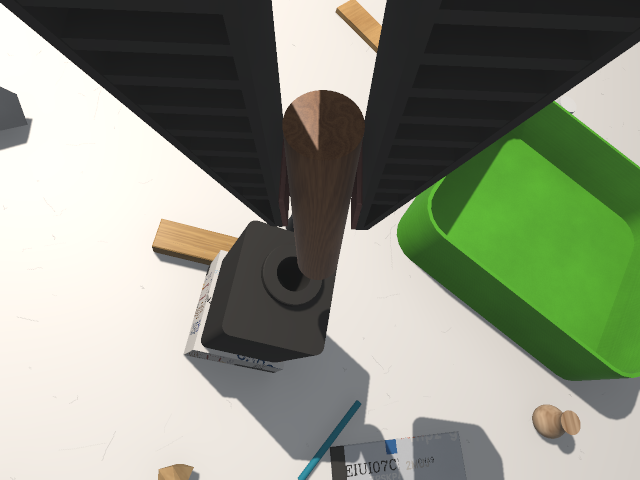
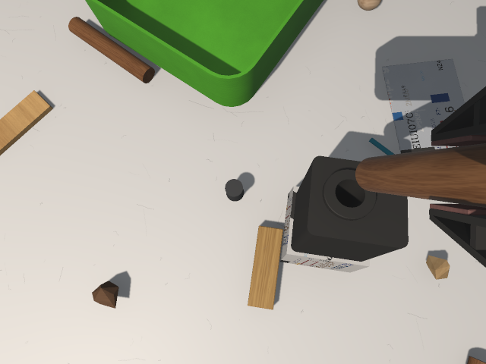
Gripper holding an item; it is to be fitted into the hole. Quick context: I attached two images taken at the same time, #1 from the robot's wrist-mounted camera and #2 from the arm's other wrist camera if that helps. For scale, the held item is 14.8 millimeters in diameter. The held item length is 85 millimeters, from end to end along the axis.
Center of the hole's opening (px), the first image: (294, 273)
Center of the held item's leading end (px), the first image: (317, 260)
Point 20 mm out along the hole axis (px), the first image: (311, 261)
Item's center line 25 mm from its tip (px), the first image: (318, 237)
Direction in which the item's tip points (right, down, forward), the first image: [-0.02, 0.33, 0.94]
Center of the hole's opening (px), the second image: (350, 193)
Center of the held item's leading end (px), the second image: (372, 174)
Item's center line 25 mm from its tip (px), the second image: (400, 174)
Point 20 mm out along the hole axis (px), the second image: (364, 179)
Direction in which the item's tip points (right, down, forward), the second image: [-0.01, -0.03, 1.00]
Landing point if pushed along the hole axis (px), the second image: (352, 193)
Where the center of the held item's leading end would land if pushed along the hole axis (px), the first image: (293, 276)
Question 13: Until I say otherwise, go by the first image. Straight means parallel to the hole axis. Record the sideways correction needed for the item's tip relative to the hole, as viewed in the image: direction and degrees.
Left, 22°
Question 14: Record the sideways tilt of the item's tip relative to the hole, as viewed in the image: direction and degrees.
Right, 22°
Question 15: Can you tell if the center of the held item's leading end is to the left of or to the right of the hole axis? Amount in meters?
0.0001 m left
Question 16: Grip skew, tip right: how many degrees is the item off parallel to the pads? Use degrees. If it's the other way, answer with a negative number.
0
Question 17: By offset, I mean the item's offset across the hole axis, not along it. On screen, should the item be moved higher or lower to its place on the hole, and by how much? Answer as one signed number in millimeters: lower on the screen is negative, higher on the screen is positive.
+1.3 mm
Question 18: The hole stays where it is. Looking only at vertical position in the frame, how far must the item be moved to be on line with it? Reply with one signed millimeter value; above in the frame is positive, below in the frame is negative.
+1.3 mm
